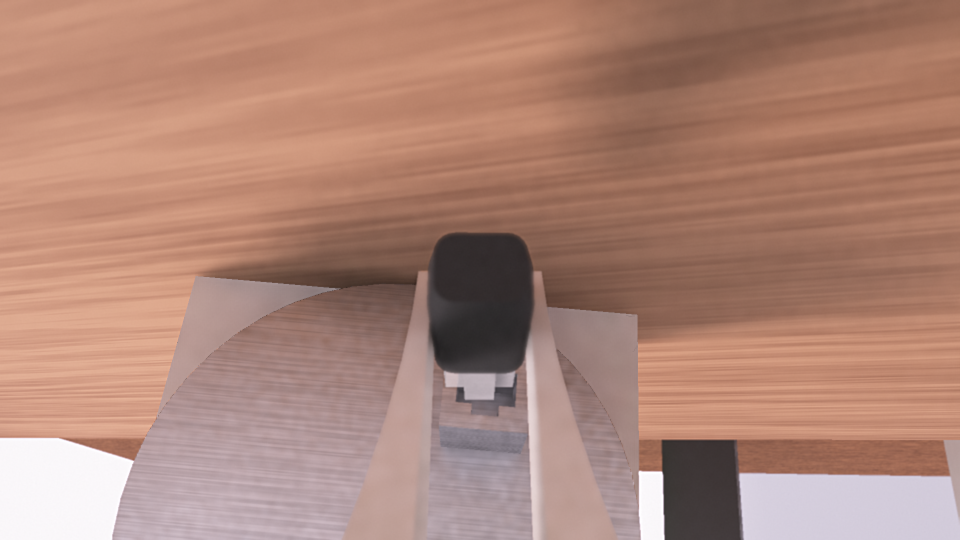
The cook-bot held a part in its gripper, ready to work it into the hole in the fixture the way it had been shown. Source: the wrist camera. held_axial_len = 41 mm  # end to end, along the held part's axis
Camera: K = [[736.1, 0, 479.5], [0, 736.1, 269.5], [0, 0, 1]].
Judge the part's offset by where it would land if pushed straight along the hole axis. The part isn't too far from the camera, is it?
No, it isn't.
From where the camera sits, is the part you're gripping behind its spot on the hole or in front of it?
In front
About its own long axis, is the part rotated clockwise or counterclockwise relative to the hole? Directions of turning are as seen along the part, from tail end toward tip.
counterclockwise
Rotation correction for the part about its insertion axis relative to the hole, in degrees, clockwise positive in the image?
+5
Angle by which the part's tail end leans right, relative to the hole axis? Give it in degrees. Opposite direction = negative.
-1
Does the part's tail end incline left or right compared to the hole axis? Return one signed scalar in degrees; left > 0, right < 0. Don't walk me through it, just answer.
+1
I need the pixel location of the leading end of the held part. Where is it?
(479, 369)
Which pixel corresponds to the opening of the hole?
(486, 387)
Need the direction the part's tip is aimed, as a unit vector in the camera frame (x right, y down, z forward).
[-0.01, 0.43, 0.90]
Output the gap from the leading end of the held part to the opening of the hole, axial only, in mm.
20.8
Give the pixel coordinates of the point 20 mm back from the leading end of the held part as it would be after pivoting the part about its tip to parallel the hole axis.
(482, 327)
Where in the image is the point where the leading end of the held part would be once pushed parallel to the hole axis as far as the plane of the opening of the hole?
(476, 401)
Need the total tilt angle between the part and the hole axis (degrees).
1
